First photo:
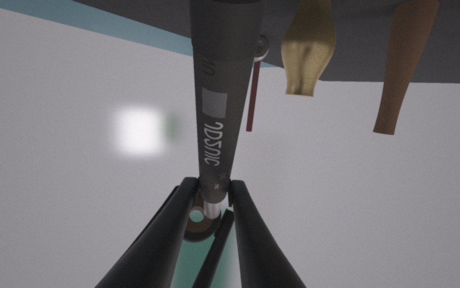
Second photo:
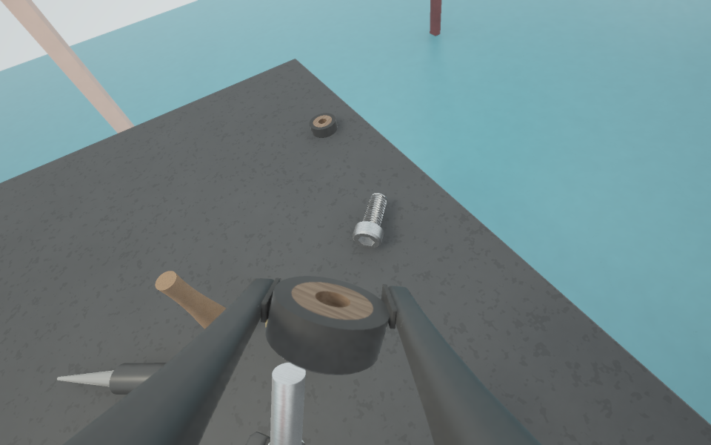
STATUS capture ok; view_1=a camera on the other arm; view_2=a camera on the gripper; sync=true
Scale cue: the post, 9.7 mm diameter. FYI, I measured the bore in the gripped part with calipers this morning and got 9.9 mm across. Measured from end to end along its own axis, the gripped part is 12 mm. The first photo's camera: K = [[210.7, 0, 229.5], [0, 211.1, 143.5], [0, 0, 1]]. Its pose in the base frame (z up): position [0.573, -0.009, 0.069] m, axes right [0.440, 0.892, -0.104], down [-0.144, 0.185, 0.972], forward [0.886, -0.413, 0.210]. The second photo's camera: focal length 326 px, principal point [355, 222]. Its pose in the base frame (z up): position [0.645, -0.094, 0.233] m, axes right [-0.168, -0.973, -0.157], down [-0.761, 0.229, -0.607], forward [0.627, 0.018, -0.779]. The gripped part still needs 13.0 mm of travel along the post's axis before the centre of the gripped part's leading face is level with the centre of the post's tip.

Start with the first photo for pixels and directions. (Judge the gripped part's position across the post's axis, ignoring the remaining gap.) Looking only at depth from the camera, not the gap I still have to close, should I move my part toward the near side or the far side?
Toward the near side.
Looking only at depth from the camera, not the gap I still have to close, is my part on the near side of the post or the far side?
It's on the far side.
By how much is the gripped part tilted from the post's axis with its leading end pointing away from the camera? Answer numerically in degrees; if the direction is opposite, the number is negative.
-7
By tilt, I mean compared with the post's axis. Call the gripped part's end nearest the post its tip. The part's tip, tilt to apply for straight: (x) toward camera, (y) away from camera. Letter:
y
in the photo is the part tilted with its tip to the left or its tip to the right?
right
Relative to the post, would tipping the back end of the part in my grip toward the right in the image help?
Yes
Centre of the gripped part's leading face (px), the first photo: [197, 214]
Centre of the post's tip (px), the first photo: [212, 210]
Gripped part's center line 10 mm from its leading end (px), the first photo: [196, 216]
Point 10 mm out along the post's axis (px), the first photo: [211, 215]
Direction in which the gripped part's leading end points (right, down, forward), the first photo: [0.21, -0.48, -0.85]
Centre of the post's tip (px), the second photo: [289, 373]
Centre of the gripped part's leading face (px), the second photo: [323, 339]
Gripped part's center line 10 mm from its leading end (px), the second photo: [331, 306]
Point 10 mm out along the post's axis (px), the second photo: [290, 342]
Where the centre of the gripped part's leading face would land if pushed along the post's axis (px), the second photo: [320, 379]
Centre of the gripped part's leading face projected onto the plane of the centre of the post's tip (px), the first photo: [196, 207]
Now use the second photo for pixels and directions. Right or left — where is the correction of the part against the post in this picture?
Left
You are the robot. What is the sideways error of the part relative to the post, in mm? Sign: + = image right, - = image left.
+9.2 mm
